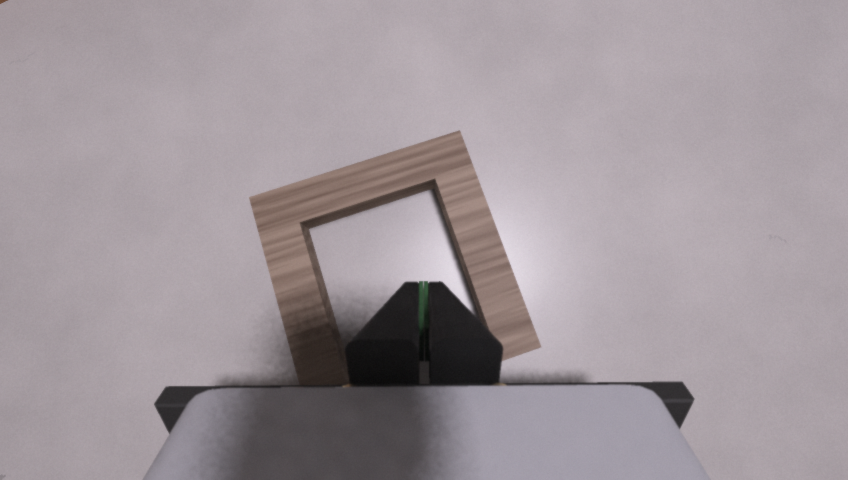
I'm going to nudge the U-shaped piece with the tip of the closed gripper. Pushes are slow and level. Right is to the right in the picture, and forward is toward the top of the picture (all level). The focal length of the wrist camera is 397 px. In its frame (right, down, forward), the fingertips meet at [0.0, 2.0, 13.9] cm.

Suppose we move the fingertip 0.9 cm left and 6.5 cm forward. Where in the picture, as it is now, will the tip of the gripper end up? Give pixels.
[399, 122]

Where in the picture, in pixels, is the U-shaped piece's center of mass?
[385, 250]

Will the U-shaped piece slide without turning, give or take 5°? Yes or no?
No
